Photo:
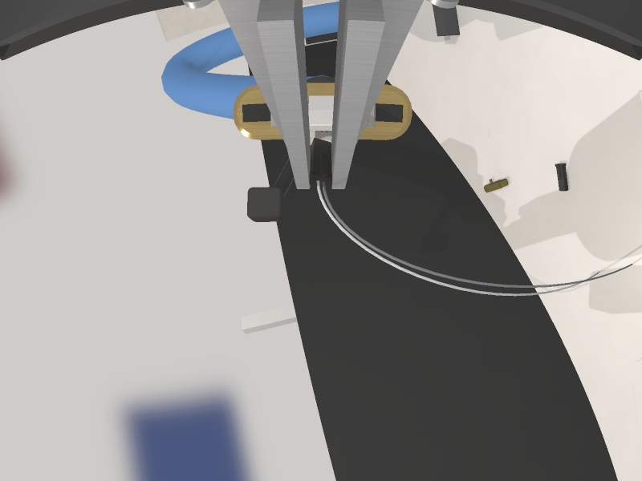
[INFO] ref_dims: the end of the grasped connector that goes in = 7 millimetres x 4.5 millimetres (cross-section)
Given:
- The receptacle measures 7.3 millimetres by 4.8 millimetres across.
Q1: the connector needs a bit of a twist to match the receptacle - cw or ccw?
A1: ccw

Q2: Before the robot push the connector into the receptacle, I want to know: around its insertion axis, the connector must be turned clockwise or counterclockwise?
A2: Counterclockwise

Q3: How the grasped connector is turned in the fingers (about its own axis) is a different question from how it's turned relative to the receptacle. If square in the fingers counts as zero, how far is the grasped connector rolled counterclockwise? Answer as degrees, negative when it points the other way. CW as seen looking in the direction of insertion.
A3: -19

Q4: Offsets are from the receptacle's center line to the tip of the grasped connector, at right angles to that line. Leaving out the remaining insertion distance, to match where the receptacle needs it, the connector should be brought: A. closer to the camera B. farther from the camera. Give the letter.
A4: A

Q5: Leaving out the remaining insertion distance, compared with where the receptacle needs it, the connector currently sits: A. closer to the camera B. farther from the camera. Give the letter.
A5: B

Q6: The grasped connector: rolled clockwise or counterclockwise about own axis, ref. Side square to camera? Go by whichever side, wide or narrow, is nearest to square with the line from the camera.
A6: Clockwise

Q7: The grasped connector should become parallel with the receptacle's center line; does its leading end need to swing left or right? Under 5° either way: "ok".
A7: ok

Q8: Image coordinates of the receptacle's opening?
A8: (324, 135)

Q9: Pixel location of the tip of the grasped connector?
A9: (320, 143)

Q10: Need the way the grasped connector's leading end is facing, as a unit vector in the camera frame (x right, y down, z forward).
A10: [0.00, -0.81, 0.59]

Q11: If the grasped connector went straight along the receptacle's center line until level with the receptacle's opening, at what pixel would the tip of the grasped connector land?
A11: (320, 138)
